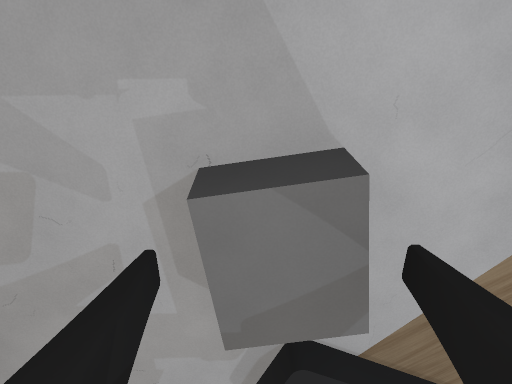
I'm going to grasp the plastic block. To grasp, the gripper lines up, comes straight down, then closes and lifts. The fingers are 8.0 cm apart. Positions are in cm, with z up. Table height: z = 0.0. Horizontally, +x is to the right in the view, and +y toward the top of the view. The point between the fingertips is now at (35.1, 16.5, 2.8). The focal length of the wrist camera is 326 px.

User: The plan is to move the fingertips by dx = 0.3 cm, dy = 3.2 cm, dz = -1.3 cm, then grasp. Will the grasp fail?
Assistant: Yes.

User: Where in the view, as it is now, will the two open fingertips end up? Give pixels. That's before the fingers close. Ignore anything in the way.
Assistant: (166, 158) and (416, 154)

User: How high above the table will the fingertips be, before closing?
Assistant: 1.5 cm
